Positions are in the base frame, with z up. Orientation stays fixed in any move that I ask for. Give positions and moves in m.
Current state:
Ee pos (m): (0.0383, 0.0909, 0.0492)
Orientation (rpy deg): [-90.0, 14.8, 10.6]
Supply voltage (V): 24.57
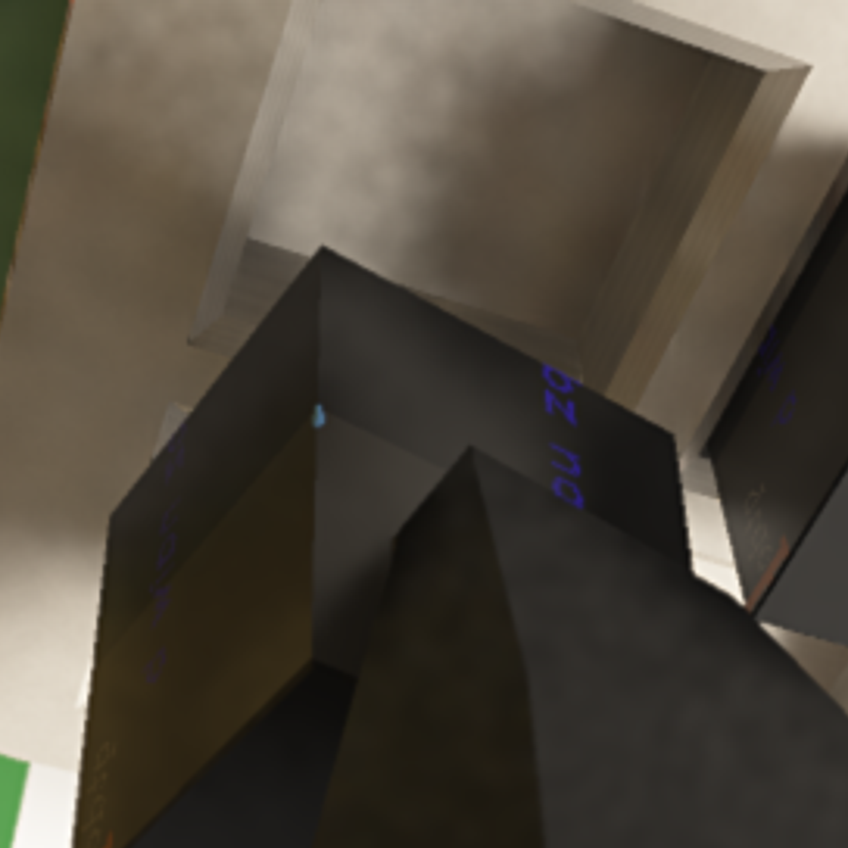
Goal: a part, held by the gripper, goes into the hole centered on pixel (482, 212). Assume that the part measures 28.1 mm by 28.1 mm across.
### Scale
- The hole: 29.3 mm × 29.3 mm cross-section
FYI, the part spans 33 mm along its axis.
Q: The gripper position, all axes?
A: (0.0383, 0.0909, 0.0492)
